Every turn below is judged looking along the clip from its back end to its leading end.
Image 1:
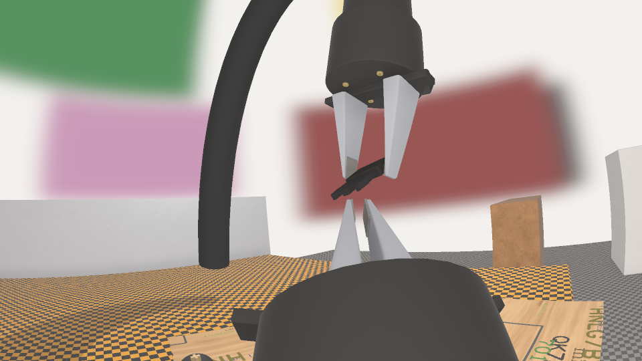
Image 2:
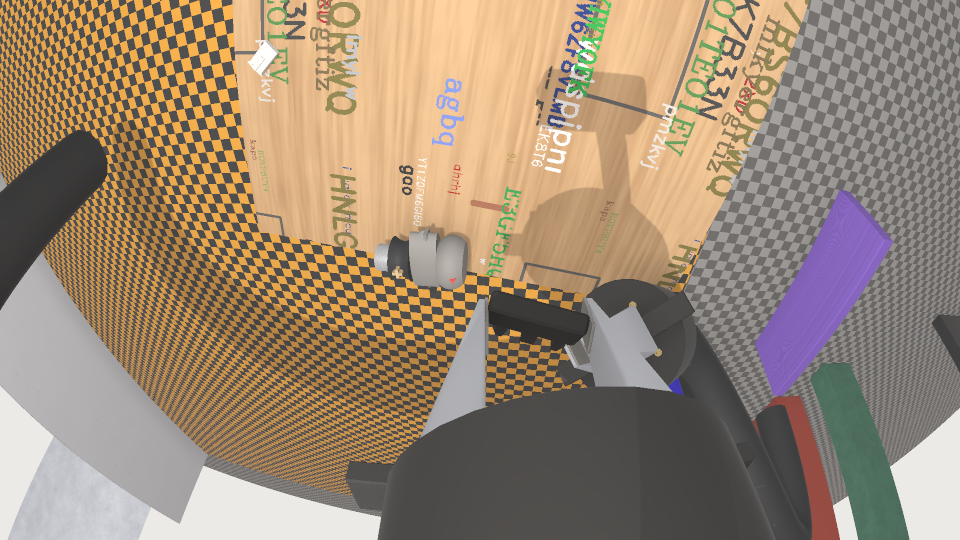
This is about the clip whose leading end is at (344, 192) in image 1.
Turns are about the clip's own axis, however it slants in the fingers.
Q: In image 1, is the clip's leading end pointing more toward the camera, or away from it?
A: Toward
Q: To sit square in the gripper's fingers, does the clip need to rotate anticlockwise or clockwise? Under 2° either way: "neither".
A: Anticlockwise
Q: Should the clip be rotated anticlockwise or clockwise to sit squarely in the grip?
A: Anticlockwise
